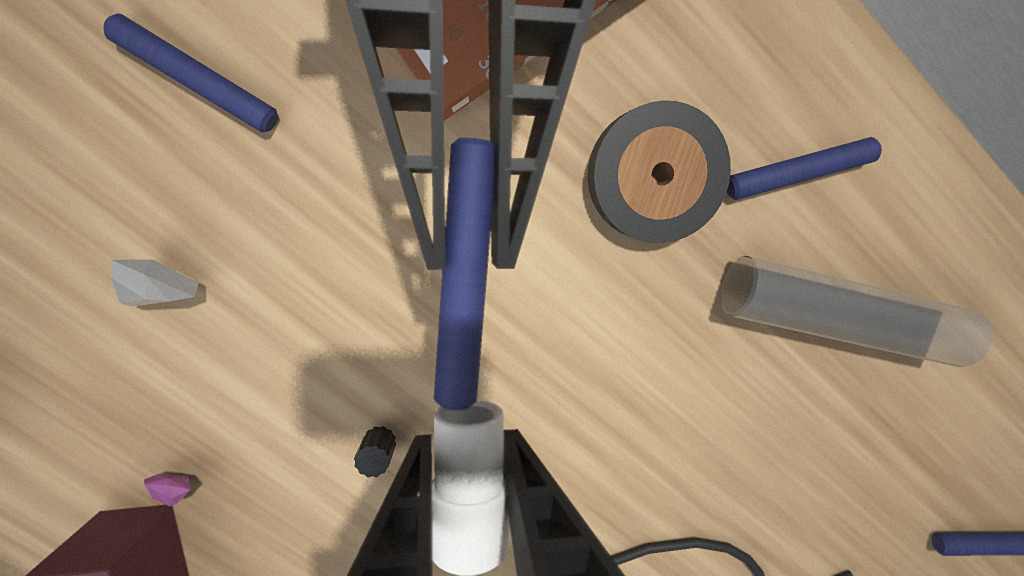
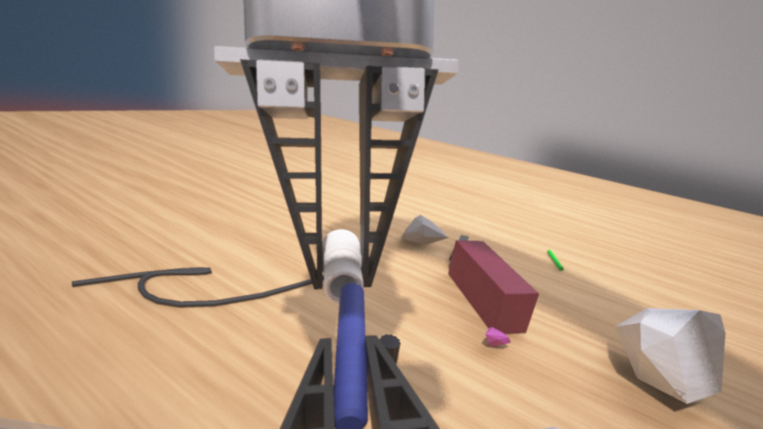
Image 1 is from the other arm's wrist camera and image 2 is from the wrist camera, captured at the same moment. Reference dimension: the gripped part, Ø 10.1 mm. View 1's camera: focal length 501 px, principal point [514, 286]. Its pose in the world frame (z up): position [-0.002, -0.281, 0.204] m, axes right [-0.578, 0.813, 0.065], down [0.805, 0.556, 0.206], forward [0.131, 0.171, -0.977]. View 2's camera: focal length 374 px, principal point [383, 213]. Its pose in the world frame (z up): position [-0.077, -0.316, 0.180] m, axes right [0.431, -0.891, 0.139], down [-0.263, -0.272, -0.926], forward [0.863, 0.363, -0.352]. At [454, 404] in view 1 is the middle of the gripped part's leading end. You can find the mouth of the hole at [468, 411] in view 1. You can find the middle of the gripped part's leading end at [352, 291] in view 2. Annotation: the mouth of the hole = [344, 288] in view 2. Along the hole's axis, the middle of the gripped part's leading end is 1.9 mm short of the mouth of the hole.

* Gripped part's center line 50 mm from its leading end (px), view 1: [471, 188]
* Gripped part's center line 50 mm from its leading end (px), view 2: [350, 393]
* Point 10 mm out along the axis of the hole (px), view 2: [345, 303]
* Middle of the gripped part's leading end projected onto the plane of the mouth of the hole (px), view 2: [351, 288]
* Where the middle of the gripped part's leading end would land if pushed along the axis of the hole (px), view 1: [455, 411]
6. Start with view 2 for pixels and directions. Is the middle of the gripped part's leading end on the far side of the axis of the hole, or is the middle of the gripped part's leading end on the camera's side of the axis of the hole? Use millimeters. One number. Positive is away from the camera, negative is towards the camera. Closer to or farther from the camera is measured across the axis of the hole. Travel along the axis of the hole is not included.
0.6
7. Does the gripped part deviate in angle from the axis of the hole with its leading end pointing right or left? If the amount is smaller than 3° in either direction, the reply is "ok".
Right
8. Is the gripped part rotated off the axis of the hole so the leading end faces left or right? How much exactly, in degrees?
Right, 5°
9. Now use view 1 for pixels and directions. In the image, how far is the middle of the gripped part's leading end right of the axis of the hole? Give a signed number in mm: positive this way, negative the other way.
-3.2
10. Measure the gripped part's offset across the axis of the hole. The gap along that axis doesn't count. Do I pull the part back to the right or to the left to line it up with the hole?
right
